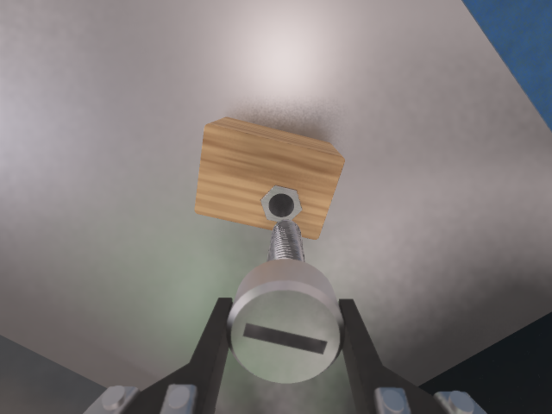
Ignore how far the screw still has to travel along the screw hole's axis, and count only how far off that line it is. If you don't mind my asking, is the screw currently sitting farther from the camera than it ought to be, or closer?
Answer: farther

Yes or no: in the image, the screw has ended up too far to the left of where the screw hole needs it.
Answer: No

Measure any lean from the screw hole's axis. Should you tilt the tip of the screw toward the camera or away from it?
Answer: toward

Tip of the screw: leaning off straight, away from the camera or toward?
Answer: Away

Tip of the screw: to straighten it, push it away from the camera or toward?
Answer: Toward
